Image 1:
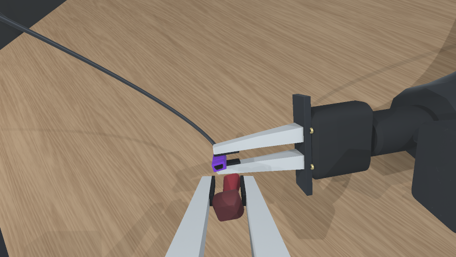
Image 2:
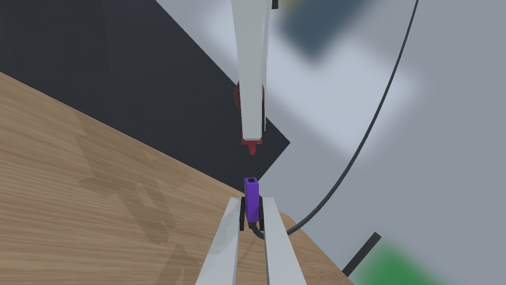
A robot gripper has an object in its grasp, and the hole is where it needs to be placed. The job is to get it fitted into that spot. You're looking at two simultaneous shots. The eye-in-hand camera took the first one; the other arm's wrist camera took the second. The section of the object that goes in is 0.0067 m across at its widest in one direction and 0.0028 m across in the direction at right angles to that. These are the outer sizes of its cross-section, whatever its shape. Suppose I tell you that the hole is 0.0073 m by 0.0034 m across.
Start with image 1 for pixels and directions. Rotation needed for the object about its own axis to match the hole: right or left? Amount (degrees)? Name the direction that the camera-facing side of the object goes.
Hard to tell from this view: somewhere between 16° left and 13° right. I'd look again from closer, or from another side.
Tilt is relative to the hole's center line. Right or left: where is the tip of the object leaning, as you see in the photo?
right
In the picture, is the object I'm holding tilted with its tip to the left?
No
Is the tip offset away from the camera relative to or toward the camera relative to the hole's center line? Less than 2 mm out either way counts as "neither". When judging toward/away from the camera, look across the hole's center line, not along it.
Toward
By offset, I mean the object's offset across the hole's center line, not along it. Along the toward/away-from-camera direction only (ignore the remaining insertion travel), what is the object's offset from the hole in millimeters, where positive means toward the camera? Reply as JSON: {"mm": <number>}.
{"mm": 2.6}
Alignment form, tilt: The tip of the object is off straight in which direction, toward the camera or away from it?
The tip is off straight by 3° toward the camera.
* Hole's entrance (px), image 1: x=219, y=167
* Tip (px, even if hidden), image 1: x=233, y=175
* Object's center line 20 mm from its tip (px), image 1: x=230, y=192
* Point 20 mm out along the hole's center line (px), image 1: x=217, y=179
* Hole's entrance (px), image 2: x=251, y=180
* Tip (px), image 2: x=252, y=154
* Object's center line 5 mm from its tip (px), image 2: x=251, y=145
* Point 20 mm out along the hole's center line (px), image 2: x=250, y=147
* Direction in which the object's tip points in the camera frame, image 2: [0.06, 1.00, 0.04]
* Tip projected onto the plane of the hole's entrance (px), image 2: x=252, y=187
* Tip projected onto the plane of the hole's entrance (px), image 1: x=232, y=164
